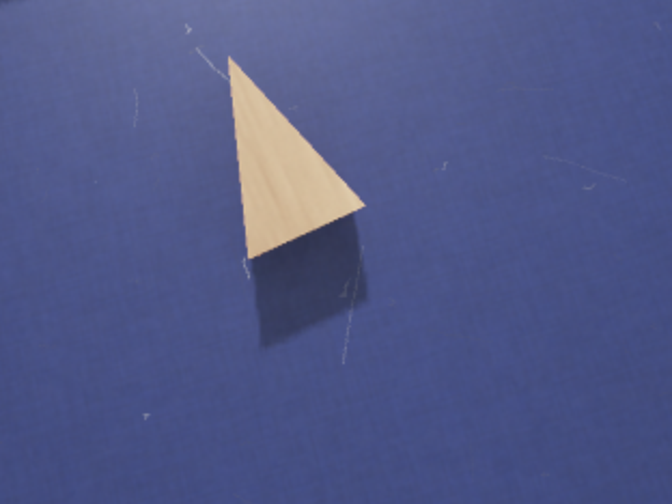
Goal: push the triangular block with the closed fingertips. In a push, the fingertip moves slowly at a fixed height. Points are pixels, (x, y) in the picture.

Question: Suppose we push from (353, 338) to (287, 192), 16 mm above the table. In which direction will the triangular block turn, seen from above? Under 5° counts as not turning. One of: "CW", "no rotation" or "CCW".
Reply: no rotation
